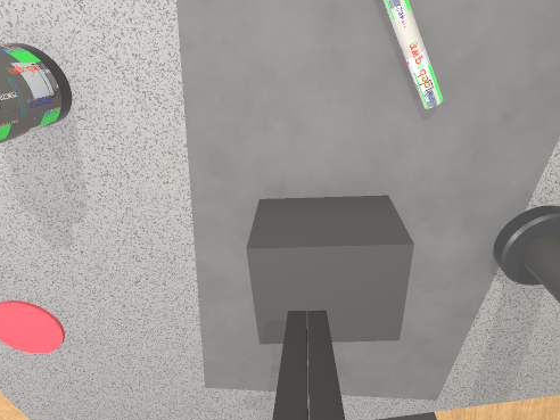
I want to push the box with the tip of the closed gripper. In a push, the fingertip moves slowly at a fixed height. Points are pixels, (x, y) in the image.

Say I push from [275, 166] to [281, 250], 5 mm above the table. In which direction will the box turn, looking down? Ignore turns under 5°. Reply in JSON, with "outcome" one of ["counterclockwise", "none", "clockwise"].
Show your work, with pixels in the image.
In the image, it goes mostly down.
The center of mass is at [326, 266]. Projected to the push's height, it's at [324, 244].
The push's line passes left of the center of mass.
Pushing down, left of the center of mass, turns it counterclockwise.
Answer: {"outcome": "counterclockwise"}
